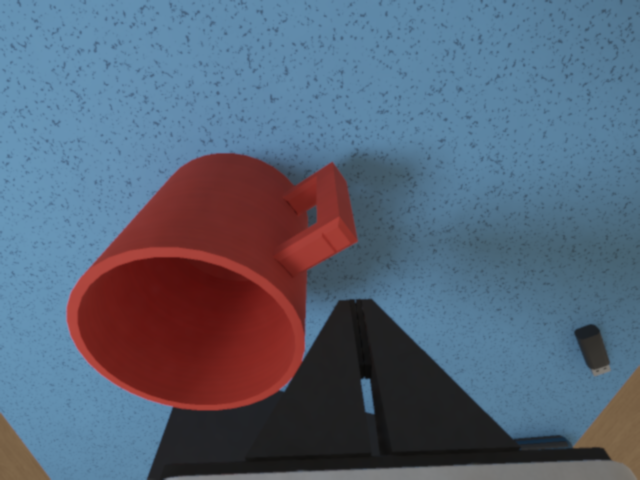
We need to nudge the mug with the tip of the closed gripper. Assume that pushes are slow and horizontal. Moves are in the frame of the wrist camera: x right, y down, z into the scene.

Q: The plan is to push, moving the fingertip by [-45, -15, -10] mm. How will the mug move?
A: It slides, and turns counterclockwise by about 30° (seen from above).

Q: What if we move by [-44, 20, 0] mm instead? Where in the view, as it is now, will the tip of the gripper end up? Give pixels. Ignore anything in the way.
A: [237, 357]

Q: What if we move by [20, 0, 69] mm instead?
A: [377, 282]

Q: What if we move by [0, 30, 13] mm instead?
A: [351, 372]

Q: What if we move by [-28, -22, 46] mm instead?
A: [290, 244]

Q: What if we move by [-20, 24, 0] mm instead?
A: [302, 368]

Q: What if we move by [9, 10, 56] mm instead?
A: [362, 304]

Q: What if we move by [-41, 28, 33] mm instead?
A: [259, 352]

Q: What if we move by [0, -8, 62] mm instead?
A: [343, 268]
